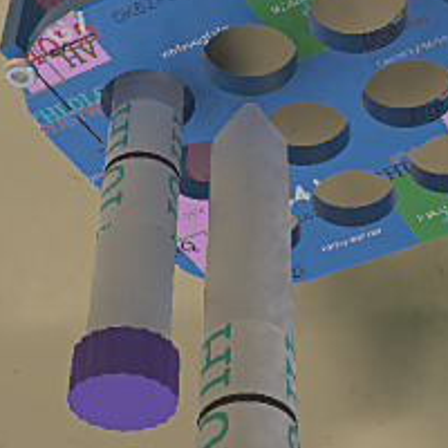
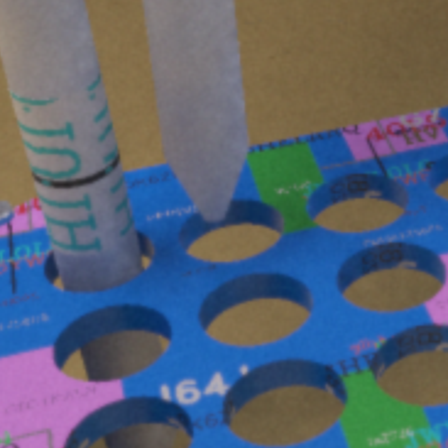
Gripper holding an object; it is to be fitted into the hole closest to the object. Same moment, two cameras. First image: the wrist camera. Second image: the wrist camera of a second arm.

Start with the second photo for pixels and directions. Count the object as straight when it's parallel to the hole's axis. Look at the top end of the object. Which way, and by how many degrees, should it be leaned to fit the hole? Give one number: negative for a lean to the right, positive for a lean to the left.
+2.9°

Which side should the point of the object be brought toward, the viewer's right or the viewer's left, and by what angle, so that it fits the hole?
The viewer's right, 2.9°

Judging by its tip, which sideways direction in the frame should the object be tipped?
Right

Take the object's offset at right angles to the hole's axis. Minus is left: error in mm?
-2.0 mm

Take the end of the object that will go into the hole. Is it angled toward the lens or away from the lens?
Toward the lens

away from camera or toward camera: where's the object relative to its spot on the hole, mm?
toward camera, 4.2 mm
